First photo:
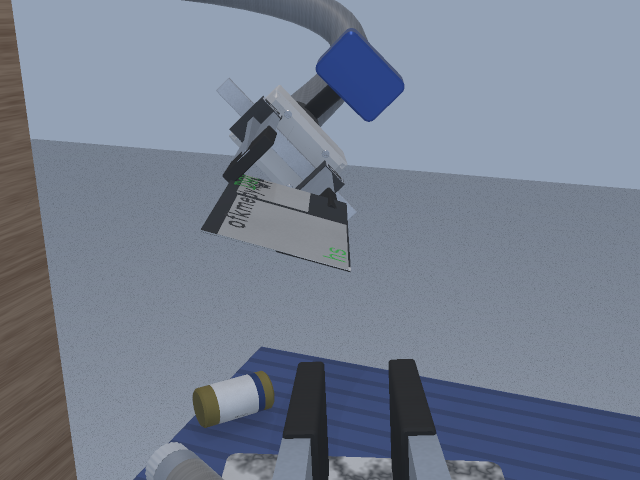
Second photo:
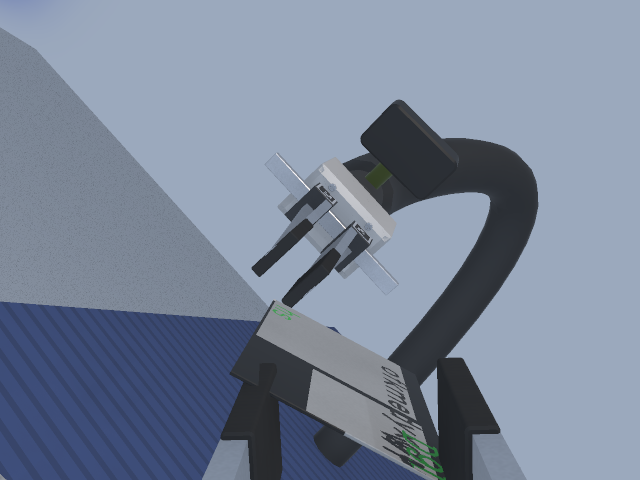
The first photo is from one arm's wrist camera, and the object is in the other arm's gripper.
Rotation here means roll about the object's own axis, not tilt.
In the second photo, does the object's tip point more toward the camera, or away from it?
away
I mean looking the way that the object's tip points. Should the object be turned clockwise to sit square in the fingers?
no
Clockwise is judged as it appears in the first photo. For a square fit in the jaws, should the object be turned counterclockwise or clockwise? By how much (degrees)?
clockwise, 31 degrees
